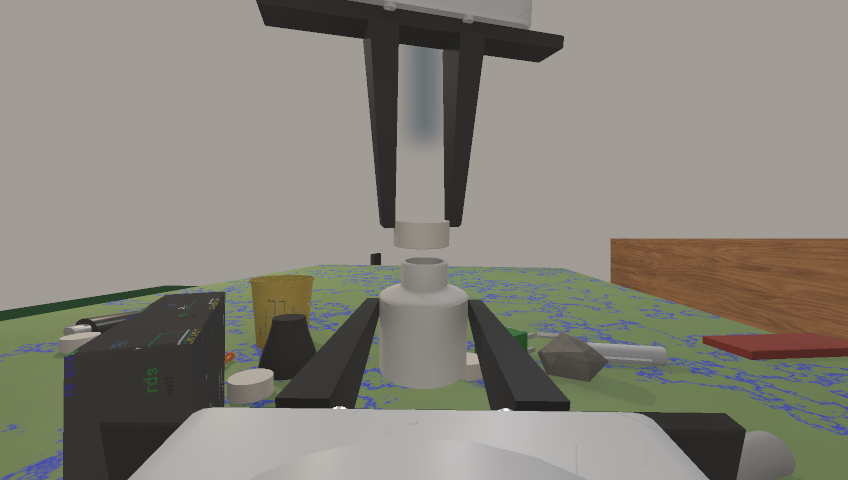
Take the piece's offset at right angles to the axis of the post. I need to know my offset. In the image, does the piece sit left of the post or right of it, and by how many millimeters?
Left of it, 1.5 mm
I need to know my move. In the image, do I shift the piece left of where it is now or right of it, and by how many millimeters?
Right of it, 1.5 mm
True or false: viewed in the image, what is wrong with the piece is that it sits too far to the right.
False
